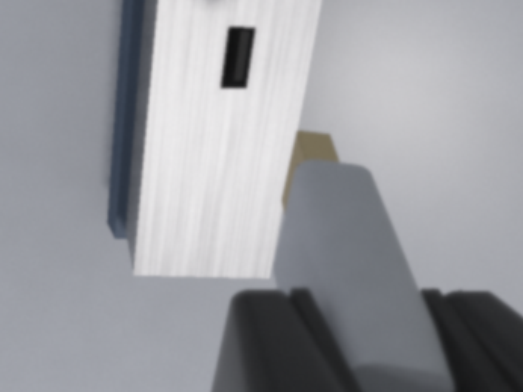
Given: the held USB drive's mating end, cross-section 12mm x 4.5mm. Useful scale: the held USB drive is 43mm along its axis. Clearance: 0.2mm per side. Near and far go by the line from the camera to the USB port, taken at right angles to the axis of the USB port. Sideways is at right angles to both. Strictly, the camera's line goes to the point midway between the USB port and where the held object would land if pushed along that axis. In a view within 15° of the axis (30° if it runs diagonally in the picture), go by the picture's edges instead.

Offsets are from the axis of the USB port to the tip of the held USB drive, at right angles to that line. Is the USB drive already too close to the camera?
No
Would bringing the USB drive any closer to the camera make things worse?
No
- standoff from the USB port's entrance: 30.5 mm
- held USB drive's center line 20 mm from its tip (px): [332, 265]
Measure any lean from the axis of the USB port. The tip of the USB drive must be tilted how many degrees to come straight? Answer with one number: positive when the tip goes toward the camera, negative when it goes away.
+5°
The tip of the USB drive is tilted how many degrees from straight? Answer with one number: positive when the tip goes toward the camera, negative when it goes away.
-5°
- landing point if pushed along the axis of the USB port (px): [248, 62]
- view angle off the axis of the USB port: 32°
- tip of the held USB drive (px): [304, 167]
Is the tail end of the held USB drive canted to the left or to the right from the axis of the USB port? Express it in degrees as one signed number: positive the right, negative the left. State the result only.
-7
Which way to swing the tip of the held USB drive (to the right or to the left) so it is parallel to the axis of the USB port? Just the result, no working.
left
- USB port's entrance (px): [237, 58]
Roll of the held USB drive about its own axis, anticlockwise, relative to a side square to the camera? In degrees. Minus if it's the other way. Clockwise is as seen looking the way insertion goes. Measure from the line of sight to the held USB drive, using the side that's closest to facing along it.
-23
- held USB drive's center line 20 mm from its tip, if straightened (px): [359, 269]
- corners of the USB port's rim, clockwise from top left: [227, 26], [256, 26], [247, 89], [219, 89]
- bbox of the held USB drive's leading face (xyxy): [280, 128, 331, 204]
